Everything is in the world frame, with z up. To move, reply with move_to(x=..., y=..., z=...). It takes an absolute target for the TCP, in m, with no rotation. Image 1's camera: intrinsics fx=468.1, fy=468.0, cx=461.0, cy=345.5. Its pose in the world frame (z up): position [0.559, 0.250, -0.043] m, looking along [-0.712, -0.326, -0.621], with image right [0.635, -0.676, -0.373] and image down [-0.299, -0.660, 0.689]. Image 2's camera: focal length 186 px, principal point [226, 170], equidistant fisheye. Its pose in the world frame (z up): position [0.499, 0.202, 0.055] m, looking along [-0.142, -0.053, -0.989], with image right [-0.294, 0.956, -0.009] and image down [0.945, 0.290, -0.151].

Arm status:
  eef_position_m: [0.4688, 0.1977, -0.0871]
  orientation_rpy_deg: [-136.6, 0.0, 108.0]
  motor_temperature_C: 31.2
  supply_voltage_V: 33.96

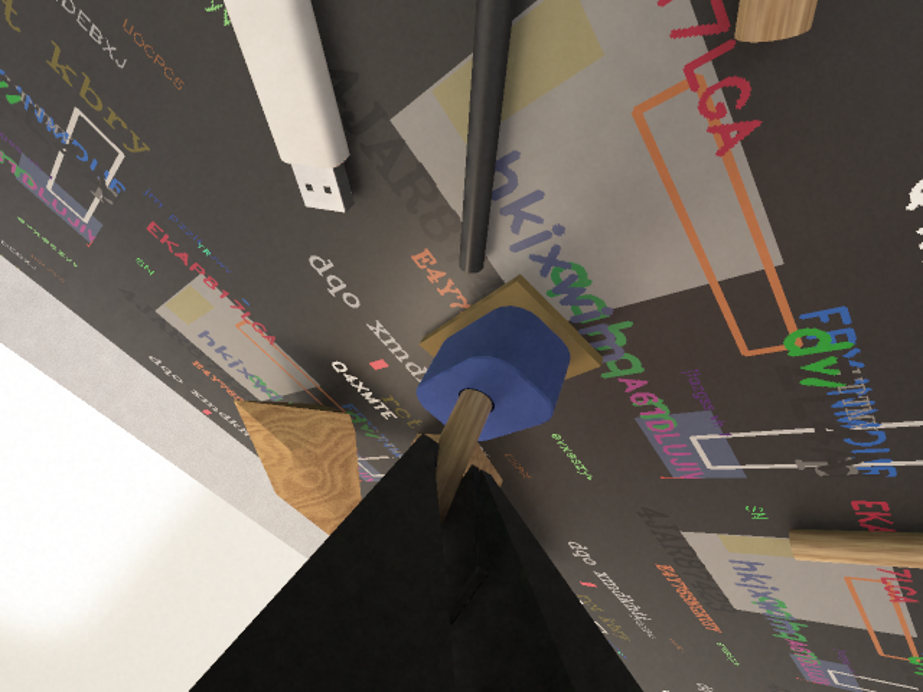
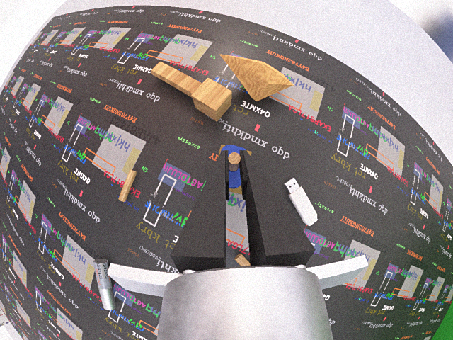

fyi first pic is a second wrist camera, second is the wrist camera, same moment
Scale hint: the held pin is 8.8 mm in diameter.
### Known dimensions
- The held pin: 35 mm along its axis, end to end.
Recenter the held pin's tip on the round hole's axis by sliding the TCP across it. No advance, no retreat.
move_to(x=0.4686, y=0.1974, z=-0.0871)
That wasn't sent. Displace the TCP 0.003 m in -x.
move_to(x=0.4658, y=0.1977, z=-0.0871)
